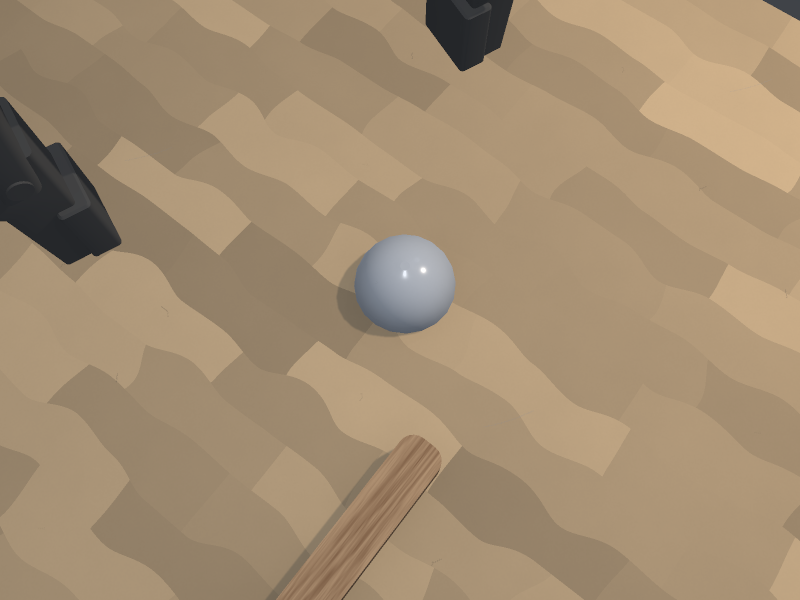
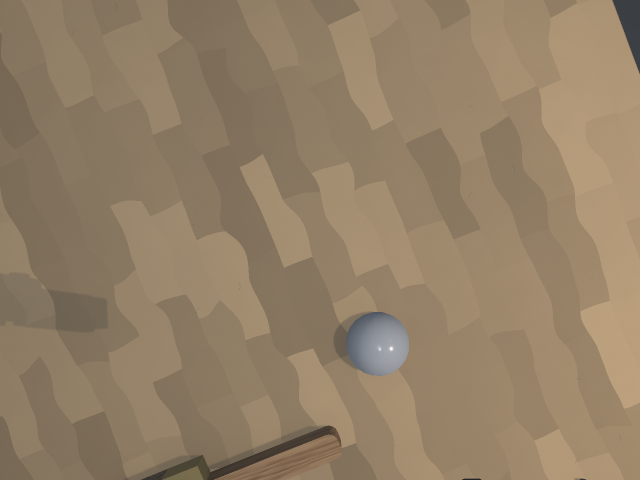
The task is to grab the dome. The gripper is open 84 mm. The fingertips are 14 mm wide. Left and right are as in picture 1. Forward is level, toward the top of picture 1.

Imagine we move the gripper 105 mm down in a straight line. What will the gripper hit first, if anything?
Nothing
